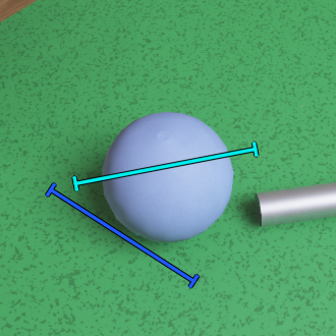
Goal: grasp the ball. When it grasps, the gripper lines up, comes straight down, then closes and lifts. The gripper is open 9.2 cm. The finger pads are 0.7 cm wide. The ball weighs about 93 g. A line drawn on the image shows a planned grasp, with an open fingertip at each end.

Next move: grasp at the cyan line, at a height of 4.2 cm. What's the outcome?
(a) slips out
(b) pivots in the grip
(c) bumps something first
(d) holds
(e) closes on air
d
